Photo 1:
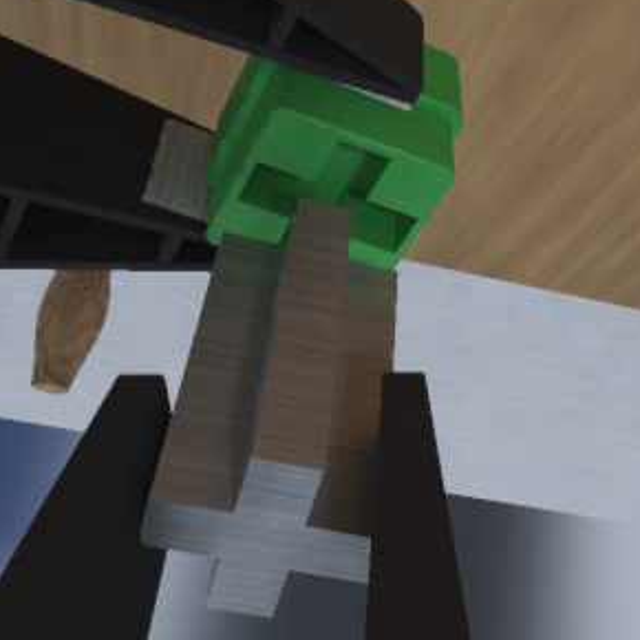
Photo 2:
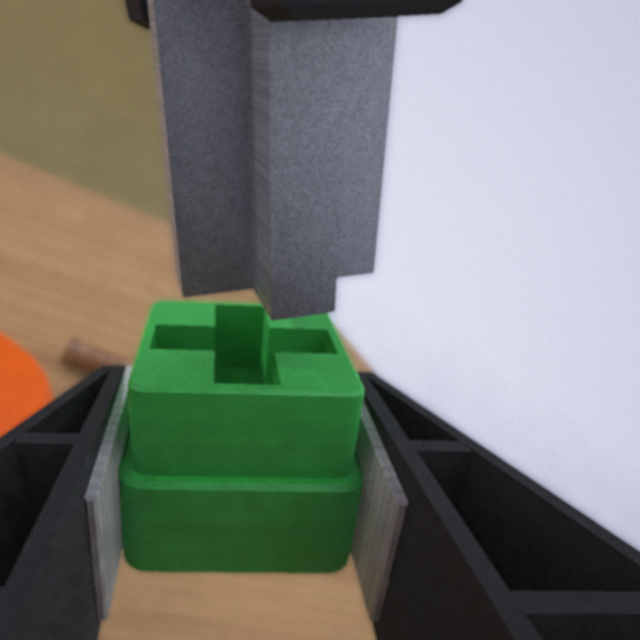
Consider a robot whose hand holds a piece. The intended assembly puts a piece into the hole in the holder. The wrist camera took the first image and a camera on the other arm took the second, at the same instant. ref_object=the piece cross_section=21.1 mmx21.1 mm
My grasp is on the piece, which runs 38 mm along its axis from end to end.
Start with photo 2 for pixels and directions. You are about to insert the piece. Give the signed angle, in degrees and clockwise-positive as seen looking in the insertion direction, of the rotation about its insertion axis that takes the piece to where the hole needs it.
+10.6°

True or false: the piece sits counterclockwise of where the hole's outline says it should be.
True.

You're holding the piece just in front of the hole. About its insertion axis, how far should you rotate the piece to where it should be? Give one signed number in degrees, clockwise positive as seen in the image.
+10.6°

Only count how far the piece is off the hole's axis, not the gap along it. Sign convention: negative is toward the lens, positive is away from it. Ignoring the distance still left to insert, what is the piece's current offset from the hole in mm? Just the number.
-1.0

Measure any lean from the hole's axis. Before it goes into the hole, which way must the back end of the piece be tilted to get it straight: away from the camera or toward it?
The back end must be tilted 4.9° away from the camera.

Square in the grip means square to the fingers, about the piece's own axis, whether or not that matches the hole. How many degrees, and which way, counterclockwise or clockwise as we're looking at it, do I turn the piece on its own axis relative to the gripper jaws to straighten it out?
16.5 degrees counterclockwise

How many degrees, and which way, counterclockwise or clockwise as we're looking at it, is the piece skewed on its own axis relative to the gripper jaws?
16.5 degrees clockwise

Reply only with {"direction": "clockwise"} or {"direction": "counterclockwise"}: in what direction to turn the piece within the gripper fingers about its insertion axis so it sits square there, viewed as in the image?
{"direction": "counterclockwise"}

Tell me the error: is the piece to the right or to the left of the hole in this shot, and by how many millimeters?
To the right, 3.0 millimeters

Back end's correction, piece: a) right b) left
a
